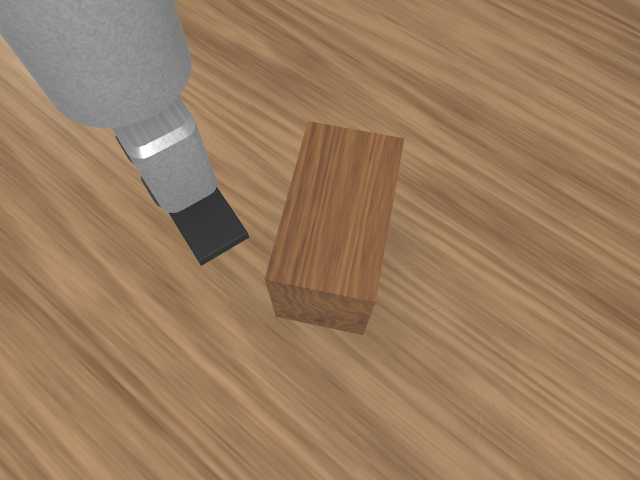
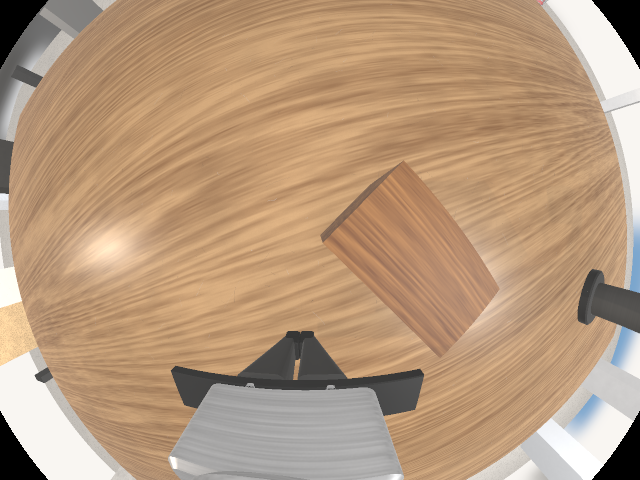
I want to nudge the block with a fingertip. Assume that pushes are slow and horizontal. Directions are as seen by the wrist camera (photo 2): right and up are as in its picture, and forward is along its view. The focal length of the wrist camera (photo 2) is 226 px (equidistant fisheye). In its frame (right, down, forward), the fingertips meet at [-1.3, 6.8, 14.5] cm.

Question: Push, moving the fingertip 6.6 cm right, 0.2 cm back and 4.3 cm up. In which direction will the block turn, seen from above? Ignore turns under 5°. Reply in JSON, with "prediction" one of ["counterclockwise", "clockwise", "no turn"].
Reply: {"prediction": "counterclockwise"}

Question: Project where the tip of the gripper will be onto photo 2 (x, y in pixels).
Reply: [399, 278]

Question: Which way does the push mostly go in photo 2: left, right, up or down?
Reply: right

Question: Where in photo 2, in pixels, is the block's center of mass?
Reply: [404, 260]

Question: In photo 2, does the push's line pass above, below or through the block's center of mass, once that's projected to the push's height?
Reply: Below it
